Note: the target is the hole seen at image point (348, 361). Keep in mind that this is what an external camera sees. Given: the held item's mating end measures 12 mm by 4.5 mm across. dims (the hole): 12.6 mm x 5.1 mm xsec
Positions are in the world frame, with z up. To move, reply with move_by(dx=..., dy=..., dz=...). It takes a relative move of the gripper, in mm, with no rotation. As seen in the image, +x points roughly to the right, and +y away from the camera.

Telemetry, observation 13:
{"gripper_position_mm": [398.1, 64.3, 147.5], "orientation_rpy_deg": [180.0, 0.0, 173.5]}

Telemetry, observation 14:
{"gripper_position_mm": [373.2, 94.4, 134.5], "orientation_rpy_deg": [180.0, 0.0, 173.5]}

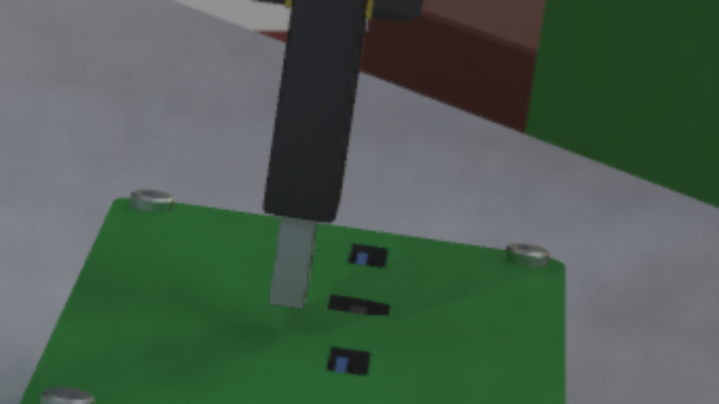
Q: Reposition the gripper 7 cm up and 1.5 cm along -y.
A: move_by(dx=0.0, dy=-15.0, dz=70.0)

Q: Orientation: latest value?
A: [180.0, 0.0, 173.5]

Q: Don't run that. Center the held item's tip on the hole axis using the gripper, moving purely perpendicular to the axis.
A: move_by(dx=7.6, dy=-12.8, dz=0.0)
